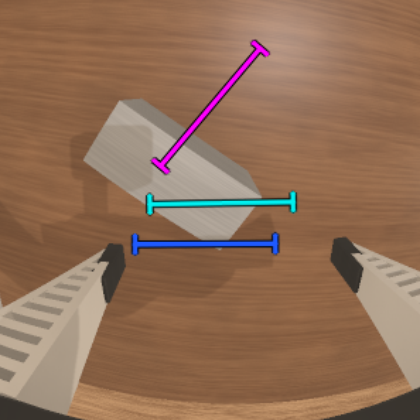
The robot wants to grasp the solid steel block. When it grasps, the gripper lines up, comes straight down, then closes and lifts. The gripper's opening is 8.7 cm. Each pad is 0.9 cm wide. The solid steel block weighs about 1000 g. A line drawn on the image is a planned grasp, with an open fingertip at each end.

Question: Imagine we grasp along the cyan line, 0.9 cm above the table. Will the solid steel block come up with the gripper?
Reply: No.
